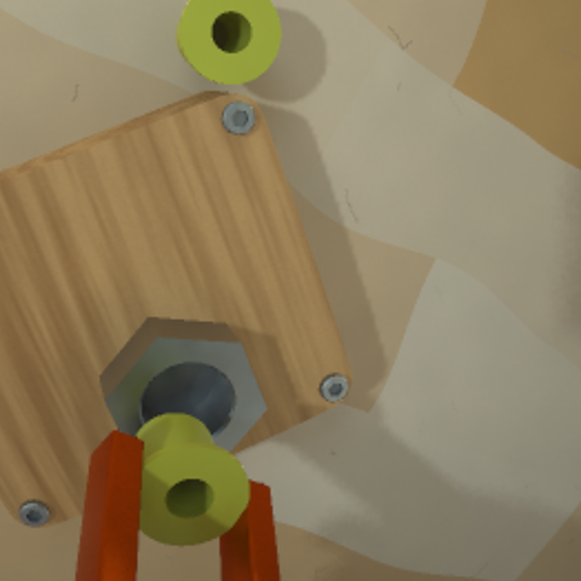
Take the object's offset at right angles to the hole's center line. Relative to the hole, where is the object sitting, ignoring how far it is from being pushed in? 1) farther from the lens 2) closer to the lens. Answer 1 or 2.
1
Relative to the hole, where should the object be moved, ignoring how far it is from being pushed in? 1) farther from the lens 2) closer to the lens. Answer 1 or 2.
2
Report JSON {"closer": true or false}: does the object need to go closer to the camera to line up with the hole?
{"closer": true}
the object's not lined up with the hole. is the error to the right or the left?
to the left
